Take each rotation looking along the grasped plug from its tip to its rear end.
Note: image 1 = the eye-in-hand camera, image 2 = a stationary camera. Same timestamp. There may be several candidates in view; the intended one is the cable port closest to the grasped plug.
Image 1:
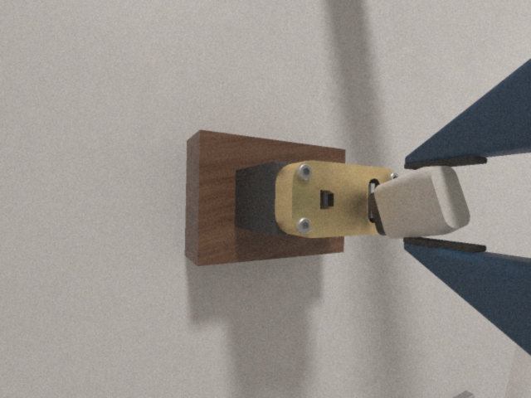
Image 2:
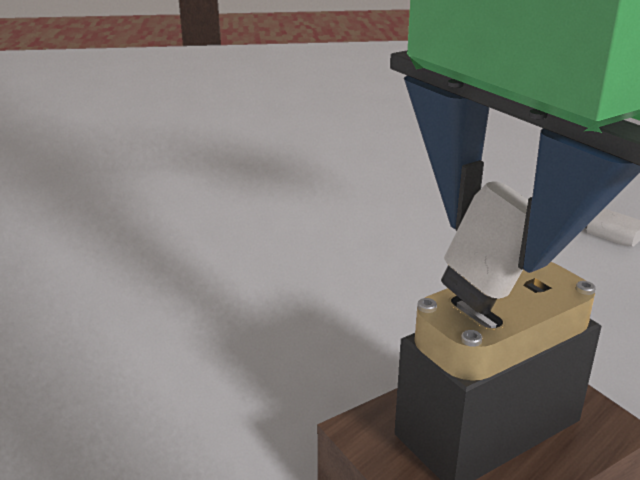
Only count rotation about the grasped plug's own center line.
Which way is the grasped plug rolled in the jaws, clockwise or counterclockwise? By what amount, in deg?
clockwise, 10.8°

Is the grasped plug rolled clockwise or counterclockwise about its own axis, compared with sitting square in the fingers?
clockwise
